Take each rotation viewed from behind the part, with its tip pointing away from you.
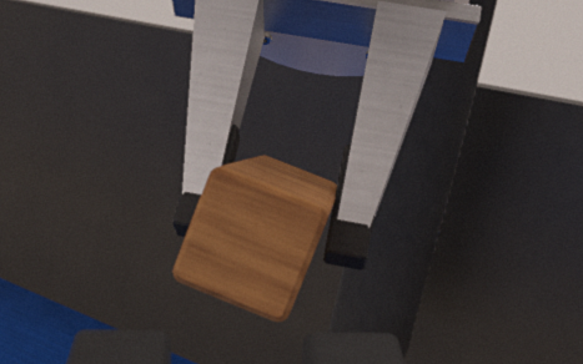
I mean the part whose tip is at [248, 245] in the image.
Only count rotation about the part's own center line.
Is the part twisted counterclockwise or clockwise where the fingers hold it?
Counterclockwise
